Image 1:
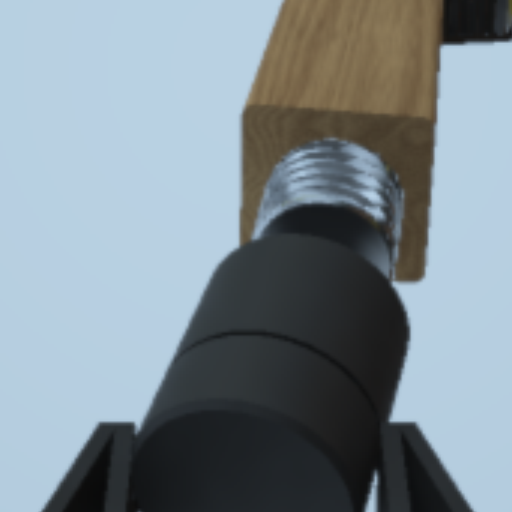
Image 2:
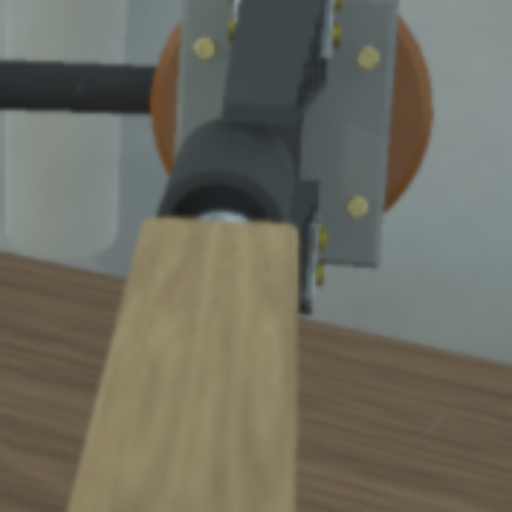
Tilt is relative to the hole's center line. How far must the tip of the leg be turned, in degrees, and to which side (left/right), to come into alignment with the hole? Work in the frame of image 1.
5.1 degrees, left
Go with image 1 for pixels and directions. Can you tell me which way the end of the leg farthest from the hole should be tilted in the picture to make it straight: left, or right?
Right
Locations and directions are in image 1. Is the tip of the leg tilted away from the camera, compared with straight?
No
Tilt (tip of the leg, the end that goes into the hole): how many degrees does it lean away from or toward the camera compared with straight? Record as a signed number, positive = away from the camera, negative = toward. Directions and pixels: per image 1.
-4.8°
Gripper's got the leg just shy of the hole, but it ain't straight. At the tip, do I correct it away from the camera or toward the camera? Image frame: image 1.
Away
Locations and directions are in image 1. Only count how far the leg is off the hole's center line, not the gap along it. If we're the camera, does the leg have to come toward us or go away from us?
toward us
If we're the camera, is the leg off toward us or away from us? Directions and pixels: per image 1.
away from us
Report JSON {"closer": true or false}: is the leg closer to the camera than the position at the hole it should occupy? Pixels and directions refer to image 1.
{"closer": false}
